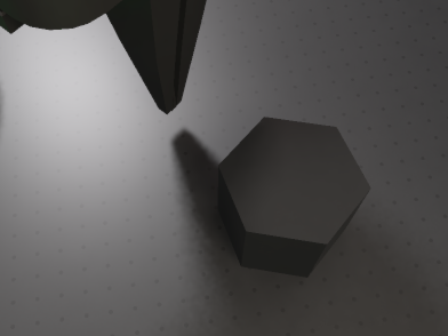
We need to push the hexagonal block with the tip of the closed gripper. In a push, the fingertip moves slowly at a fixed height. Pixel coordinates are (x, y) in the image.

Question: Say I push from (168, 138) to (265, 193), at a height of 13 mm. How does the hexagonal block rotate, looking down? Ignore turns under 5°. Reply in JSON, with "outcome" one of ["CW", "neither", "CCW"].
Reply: {"outcome": "neither"}
